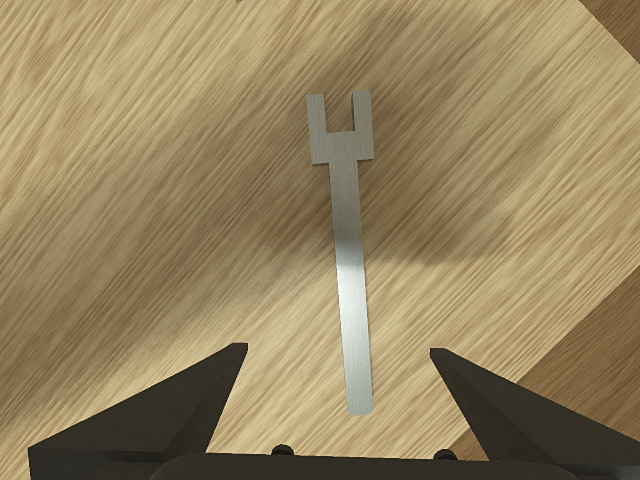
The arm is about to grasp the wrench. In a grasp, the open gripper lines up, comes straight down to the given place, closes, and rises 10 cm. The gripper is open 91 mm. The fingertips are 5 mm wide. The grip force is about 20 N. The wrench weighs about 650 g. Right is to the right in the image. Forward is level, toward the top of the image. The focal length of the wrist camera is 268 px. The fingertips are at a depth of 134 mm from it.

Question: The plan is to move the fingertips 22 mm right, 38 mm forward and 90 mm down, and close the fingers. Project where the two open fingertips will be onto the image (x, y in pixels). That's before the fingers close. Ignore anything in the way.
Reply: (303, 246) and (414, 249)

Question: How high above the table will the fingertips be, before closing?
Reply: 6 mm

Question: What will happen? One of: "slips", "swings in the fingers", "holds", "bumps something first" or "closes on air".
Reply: holds

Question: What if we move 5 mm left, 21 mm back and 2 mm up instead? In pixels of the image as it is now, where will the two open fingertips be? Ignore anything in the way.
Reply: (238, 389) and (420, 394)

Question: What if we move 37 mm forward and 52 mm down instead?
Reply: (267, 256) and (401, 260)
